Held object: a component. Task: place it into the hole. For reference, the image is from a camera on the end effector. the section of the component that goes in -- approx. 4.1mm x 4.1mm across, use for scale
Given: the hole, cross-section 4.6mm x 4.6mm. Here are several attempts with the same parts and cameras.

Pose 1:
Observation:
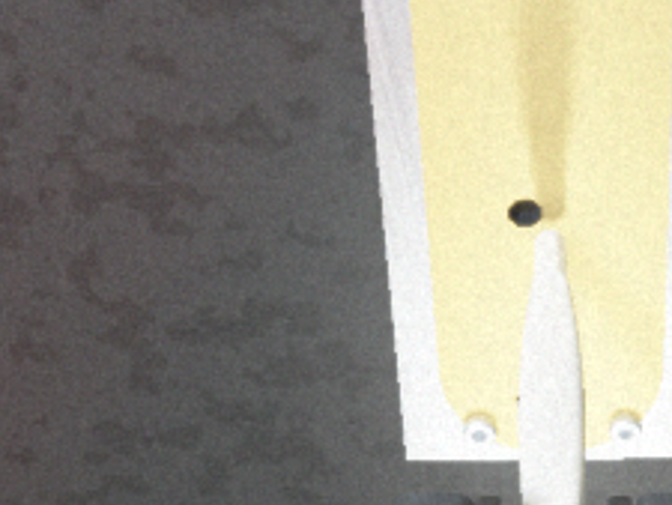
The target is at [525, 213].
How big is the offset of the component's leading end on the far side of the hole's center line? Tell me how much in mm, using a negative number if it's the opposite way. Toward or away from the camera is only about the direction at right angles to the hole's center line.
2.4
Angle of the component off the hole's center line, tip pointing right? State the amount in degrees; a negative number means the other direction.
-0.5
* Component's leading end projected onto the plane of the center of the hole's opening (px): [550, 228]

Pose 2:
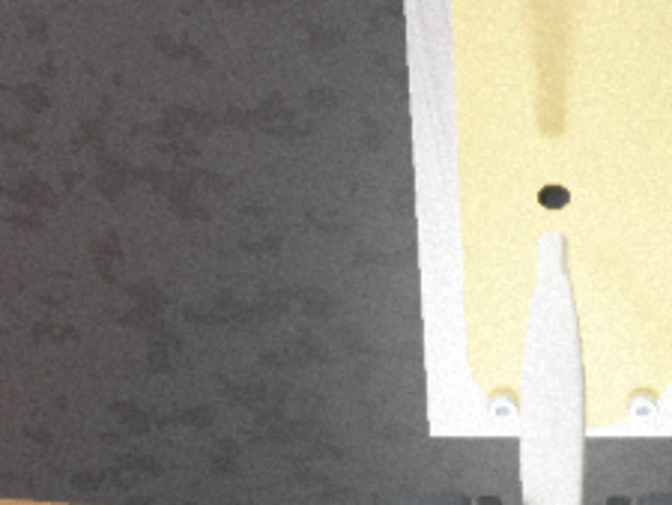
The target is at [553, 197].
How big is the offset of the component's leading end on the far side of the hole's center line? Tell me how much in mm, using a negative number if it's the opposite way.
0.0
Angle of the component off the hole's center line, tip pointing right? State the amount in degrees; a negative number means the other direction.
0.0
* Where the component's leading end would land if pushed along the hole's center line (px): [553, 197]

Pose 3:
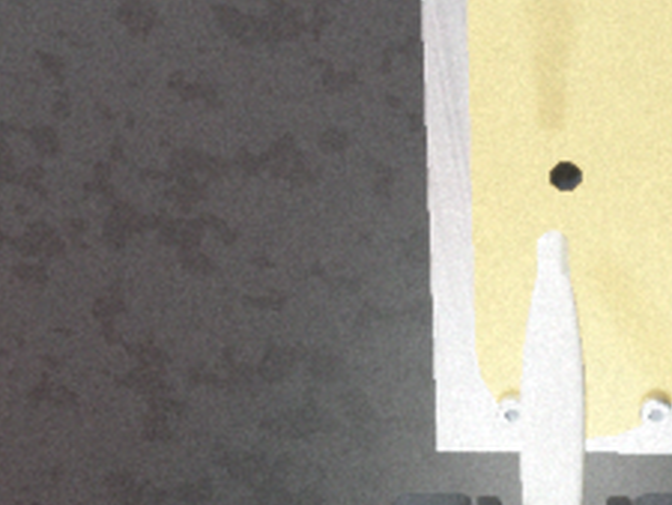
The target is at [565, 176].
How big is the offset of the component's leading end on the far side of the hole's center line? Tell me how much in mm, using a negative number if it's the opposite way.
3.7
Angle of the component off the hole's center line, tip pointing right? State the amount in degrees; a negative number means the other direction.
-0.5
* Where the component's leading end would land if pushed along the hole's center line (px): [554, 200]

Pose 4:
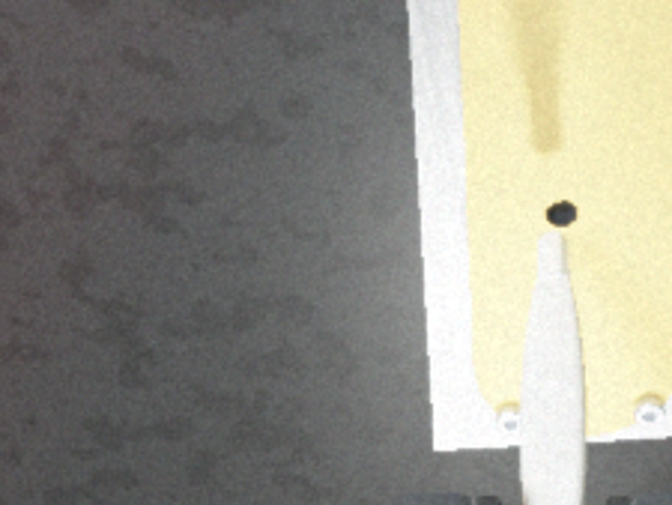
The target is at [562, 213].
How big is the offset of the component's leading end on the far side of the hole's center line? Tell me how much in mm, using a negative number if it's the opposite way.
-2.3
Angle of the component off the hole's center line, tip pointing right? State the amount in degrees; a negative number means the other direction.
3.9
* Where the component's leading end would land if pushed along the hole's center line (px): [549, 202]

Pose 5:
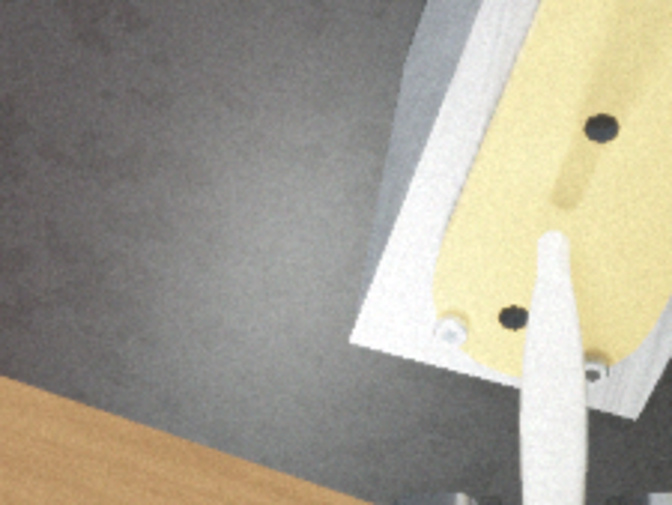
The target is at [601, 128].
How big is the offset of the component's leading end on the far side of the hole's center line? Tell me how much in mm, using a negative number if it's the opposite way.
15.2
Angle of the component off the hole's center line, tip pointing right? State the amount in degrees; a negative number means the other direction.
0.0
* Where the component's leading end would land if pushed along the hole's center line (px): [553, 224]

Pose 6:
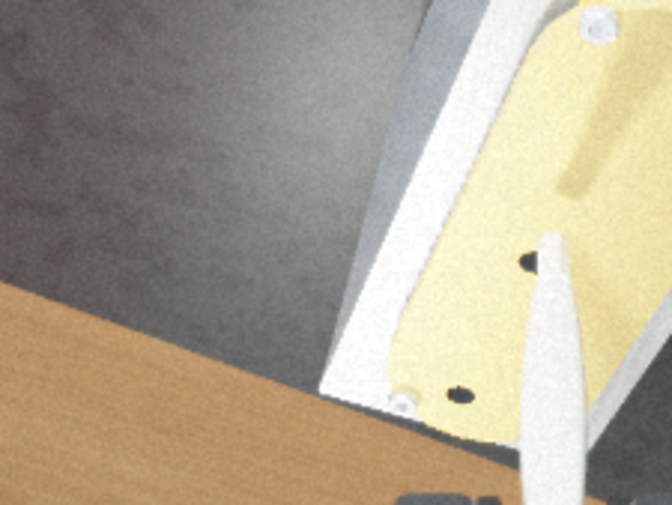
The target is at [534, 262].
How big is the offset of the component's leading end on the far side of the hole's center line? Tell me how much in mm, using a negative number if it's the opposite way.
-9.7
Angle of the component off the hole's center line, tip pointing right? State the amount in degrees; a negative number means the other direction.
-3.9
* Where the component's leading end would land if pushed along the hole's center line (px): [556, 217]

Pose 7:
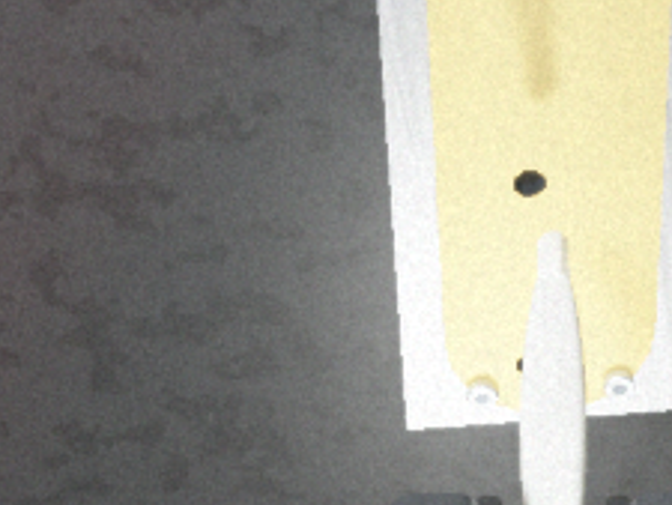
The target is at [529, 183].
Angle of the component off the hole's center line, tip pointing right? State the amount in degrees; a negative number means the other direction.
5.4
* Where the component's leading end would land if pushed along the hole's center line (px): [544, 182]

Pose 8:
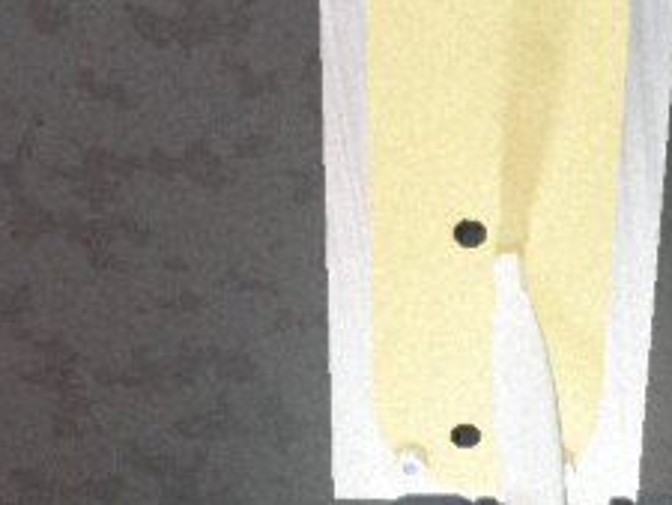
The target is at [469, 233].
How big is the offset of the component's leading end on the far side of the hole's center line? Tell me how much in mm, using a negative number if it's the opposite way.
3.9
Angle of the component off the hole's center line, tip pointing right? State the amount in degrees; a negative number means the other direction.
-5.7
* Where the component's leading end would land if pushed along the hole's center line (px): [509, 261]
